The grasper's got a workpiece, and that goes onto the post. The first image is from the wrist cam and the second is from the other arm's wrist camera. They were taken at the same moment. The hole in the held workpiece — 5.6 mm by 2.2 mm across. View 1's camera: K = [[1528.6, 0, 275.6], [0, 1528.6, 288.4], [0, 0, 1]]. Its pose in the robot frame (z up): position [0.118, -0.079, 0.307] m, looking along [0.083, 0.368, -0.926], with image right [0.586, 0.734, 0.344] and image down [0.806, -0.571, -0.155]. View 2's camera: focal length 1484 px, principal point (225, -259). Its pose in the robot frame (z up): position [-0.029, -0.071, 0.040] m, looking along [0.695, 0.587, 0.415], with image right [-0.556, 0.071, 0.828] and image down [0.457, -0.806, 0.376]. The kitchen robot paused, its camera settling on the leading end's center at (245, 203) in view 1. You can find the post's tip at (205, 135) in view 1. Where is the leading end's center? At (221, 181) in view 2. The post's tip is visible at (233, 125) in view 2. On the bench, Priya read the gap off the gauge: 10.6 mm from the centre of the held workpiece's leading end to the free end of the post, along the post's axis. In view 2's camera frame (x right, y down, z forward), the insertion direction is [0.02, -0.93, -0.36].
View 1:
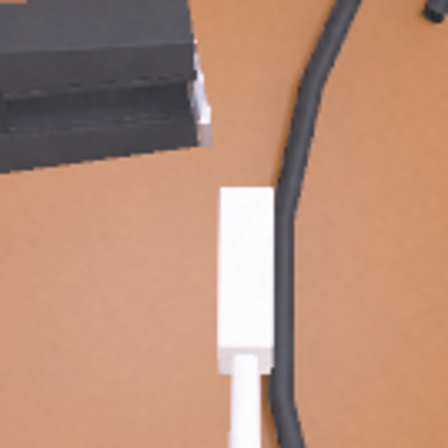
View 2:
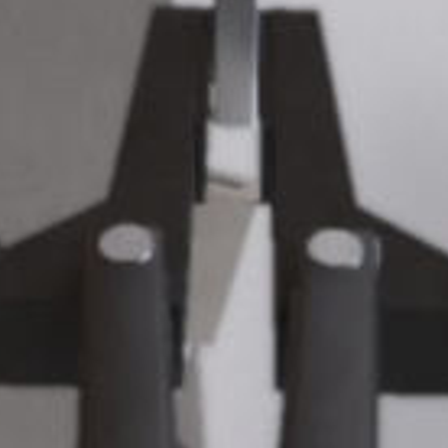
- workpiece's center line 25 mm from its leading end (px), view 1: (244, 398)
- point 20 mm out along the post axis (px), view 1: (230, 259)
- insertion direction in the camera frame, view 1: [-0.17, -0.79, 0.59]
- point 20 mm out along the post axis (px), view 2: (230, 261)
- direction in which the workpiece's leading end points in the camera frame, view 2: [0.27, -0.94, -0.19]
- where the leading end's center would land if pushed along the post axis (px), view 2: (222, 108)
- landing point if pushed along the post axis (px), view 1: (232, 139)
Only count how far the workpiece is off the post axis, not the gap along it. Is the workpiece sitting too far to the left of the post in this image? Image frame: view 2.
Yes
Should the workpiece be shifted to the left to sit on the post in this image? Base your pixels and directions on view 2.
No
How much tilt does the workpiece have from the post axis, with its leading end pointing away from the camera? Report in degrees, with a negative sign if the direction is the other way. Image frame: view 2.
10
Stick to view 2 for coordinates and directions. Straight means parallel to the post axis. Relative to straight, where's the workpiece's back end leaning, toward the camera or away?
It's leaning toward the camera.
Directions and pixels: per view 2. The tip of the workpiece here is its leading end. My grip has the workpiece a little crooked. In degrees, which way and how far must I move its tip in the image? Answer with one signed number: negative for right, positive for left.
15°
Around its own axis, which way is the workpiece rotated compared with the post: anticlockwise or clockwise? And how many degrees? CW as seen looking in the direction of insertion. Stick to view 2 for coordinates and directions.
0°
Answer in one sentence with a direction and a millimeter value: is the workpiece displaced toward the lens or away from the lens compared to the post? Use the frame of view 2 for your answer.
It is displaced 3.3 mm away from the lens.
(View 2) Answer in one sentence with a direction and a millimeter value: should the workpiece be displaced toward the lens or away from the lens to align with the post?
It should be displaced 3.3 mm toward the lens.
